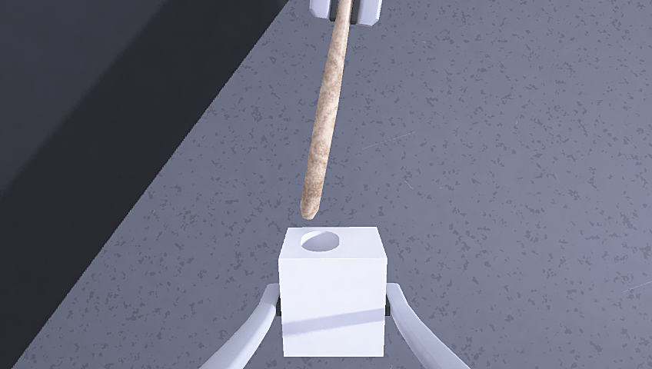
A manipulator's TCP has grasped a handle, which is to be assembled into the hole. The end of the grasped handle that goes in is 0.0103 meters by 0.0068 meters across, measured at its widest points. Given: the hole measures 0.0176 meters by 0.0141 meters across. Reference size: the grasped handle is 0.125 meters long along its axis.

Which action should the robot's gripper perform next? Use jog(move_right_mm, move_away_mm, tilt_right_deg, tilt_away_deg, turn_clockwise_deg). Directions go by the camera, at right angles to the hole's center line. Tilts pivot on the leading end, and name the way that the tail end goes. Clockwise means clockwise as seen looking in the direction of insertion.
jog(4.3, -5.2, -11, 3, 0)
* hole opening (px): [320, 240]
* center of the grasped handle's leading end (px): [307, 216]
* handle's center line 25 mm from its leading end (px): [319, 151]
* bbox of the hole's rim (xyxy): [300, 230, 339, 251]
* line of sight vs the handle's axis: 67°
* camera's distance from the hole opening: 12.6 cm
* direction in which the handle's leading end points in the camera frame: [-0.18, 0.94, 0.30]
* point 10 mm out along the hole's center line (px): [319, 215]
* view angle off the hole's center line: 65°
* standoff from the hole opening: 0.77 cm
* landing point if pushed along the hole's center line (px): [308, 235]
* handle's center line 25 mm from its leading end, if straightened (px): [305, 149]
